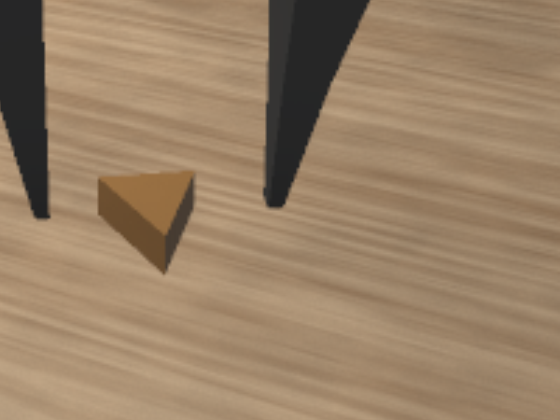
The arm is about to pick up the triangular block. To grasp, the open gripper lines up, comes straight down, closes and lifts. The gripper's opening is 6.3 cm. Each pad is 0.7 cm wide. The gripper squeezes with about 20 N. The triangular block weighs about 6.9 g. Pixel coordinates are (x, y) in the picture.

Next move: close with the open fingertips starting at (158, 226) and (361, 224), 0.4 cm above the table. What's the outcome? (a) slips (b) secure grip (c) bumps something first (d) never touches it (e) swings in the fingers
c
